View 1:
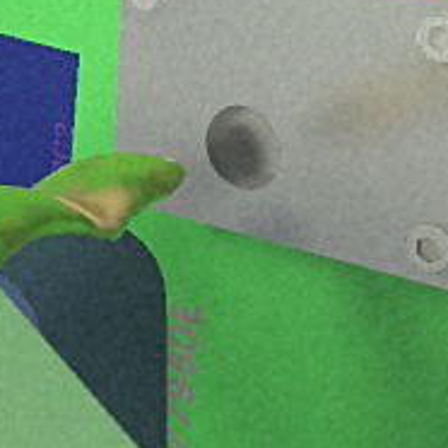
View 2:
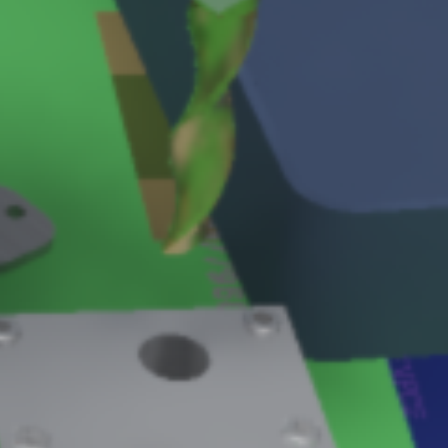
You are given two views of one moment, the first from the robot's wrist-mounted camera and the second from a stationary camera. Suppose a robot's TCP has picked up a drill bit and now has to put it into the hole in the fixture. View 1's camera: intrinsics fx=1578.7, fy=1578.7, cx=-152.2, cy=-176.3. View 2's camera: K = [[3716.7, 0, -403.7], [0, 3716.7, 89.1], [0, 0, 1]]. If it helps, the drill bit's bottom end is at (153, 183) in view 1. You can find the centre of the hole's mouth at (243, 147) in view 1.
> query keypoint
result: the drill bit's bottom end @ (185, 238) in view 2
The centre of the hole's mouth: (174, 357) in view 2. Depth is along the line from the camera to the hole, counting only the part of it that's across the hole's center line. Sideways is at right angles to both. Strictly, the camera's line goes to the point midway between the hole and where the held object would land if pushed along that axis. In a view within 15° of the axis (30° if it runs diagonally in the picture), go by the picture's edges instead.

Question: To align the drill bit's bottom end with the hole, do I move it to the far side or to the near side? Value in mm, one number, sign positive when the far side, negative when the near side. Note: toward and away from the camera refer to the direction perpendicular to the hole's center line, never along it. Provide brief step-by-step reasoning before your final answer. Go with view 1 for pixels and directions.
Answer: View 1: leading end at (153, 183), hole at (243, 147)
View 2: leading end at (185, 238), hole at (174, 357)
Let g be the gap along the axis, d the offset away from view 1's camera, and s the offset downward in view 1
s ≈ 0.6 mm
In view 1 it looks 13.3 mm out along the axis: 0.53 g + 0.85 d = 13.3
In view 2 it looks 20.7 mm out along the axis: 0.77 g + 0.46 d + 0.44 s = 20.7
Solving: g = 27.4 mm, d = -1.4 mm
=> +1.4
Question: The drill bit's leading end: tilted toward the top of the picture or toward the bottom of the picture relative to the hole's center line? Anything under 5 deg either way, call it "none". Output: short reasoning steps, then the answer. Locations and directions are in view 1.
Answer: Leading end at (153, 183)
30 mm back along its center line: (24, 221)
If it were straight, that would be at (21, 229)
The difference has a component of 7.0 px toward the top of the picture
At about 8.29 px/mm, that's 7.0 / 8.29 = 0.8 mm
Its rear end leans asin(0.8 / 30) = 2° that way, so its leading end points toward the bottom of the picture
=> none
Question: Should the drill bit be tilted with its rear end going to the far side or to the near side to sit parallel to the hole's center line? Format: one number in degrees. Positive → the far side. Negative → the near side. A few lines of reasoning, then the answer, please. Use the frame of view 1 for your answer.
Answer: Leading end at (153, 183)
30 mm back along its center line: (24, 221)
If it were straight, that would be at (21, 229)
The difference has a component of 5.3 px to the near side
At about 6.11 px/mm, that's 5.3 / 6.11 = 0.9 mm
Its rear end leans asin(0.9 / 30) = 2° that way, so its leading end points to the far side
=> +2
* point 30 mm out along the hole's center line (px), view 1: (133, 185)
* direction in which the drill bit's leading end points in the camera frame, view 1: [0.68, 0.01, 0.73]
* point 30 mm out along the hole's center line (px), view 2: (196, 226)
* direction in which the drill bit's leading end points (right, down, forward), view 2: [-0.02, 0.78, 0.63]
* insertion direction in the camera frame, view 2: [-0.03, 0.80, 0.59]
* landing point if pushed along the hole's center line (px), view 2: (166, 358)
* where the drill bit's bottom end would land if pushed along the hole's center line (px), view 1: (252, 148)
